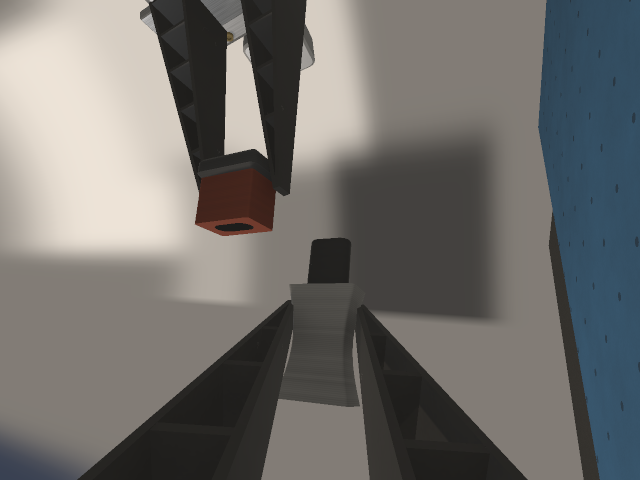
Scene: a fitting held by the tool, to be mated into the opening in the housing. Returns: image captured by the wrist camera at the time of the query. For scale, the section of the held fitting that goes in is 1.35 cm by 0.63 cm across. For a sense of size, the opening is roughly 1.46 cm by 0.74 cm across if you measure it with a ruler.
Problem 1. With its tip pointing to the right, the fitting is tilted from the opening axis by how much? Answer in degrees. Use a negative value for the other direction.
3
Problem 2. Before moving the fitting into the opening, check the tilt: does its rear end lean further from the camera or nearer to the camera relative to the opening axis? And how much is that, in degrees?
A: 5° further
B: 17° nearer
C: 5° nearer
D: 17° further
C
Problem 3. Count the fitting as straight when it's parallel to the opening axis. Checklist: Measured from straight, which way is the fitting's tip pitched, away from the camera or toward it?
The tip is pitched 5° away from the camera.
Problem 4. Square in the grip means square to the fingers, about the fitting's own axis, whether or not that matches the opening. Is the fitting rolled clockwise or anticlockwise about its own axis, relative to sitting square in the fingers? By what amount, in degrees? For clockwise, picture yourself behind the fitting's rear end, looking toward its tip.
Anticlockwise, 22°
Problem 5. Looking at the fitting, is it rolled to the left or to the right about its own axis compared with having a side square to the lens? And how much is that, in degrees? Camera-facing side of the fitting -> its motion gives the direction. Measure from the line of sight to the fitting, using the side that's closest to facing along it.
Left, 22°
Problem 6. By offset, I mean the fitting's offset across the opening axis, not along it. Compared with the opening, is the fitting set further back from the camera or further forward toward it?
Further forward
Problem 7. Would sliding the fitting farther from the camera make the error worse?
No
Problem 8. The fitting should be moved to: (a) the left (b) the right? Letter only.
a
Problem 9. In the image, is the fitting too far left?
No
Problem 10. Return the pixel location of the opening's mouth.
(234, 227)
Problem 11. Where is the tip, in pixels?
(331, 241)
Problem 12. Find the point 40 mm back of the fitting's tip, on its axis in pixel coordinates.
(320, 371)
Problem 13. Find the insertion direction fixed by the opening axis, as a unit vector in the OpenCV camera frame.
[0.05, -0.96, 0.28]
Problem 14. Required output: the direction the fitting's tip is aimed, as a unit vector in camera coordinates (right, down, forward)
[0.09, -0.93, 0.37]
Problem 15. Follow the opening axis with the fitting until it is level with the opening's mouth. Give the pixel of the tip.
(331, 228)
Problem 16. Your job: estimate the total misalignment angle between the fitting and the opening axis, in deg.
6°
